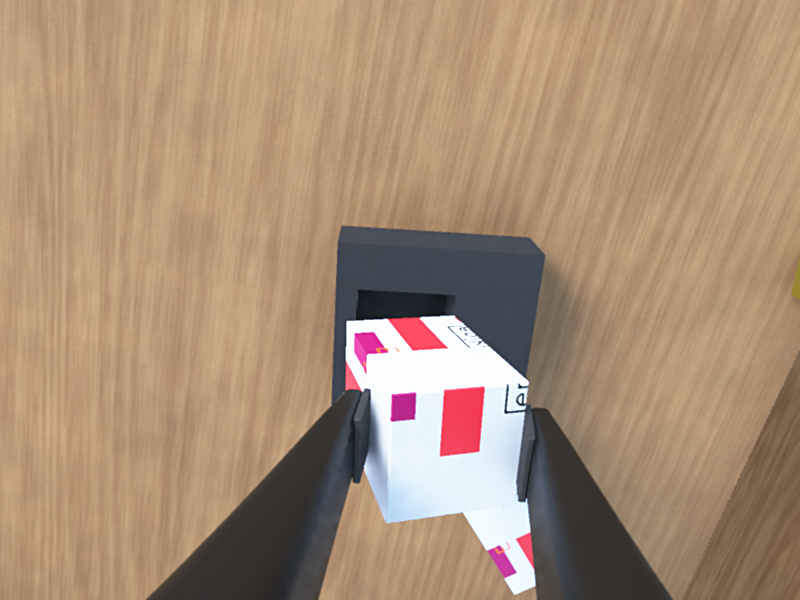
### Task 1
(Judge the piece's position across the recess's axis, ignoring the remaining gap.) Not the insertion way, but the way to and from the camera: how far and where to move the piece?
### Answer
4 mm farther from the camera

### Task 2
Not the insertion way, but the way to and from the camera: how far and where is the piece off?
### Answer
4 mm too close to the camera

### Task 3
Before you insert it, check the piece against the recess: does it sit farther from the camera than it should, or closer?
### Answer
Closer

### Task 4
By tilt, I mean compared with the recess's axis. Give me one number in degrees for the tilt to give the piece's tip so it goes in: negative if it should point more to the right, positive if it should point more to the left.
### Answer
-14°

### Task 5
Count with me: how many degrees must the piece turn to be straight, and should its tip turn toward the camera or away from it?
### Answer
2 degrees, toward the camera.

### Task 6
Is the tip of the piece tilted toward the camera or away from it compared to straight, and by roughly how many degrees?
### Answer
Away from the camera, 2°

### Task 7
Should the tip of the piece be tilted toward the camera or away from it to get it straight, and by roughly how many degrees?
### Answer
Toward the camera, 2°

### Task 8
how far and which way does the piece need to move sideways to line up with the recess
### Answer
2 mm right

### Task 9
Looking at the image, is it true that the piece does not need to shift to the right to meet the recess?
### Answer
No
